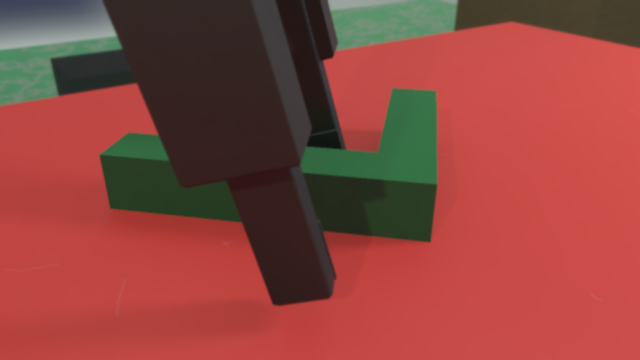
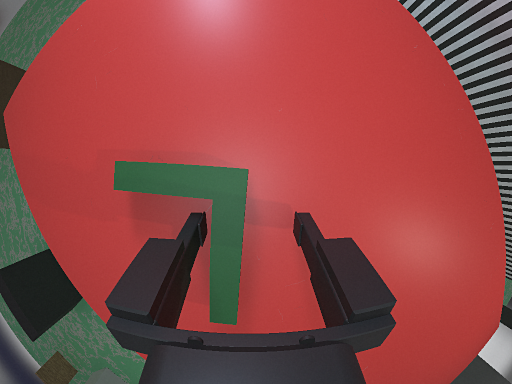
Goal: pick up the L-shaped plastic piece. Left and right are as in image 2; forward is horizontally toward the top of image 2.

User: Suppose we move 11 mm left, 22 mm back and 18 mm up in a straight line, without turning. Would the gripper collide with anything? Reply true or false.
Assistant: false
